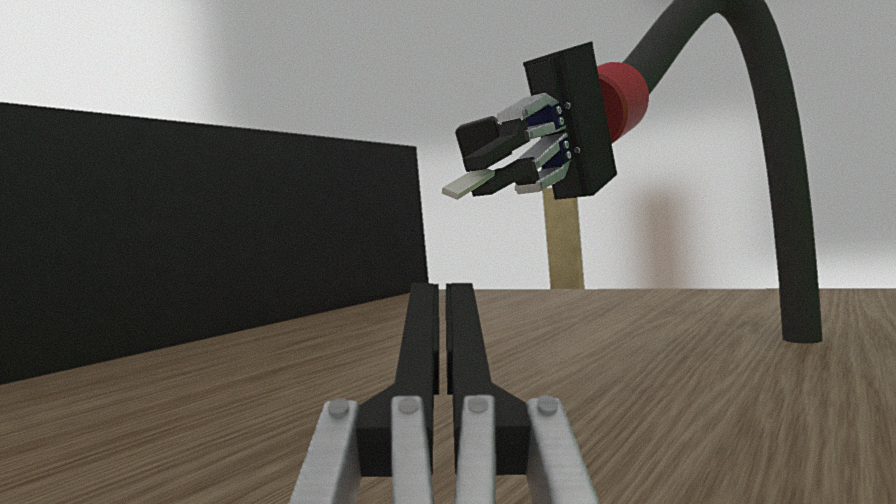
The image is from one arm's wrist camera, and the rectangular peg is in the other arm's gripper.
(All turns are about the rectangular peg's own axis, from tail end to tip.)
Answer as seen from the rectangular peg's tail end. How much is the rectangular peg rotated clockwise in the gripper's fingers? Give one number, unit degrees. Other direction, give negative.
-28
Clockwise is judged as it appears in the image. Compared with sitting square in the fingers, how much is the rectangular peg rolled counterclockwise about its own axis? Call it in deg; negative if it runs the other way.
-28
